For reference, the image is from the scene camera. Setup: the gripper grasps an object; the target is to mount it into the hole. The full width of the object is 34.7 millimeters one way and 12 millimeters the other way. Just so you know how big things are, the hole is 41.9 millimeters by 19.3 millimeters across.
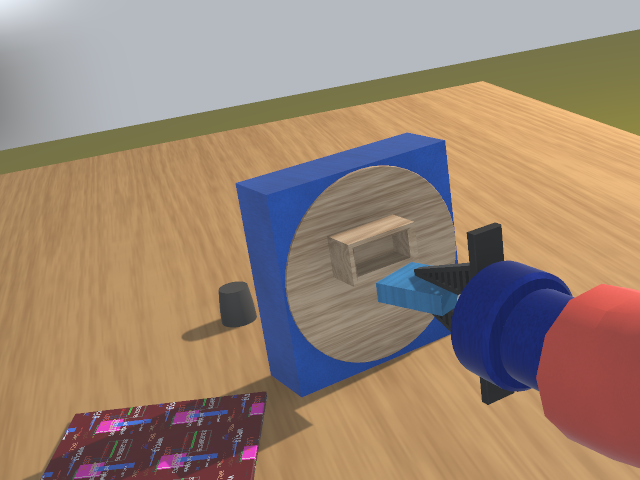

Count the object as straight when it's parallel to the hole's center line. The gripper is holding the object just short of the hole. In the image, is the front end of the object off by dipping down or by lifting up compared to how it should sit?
down
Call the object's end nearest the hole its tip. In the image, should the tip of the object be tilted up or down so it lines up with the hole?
up
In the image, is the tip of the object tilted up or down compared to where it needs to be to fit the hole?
down
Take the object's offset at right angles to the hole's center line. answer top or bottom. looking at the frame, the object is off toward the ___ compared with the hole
bottom
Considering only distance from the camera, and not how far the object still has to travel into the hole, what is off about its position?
It is too close to the camera
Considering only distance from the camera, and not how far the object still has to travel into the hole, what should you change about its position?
Move it farther from the camera
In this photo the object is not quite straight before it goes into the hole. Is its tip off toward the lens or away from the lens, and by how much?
Toward the lens, 15°
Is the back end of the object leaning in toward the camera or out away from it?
away
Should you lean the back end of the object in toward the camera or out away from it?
toward
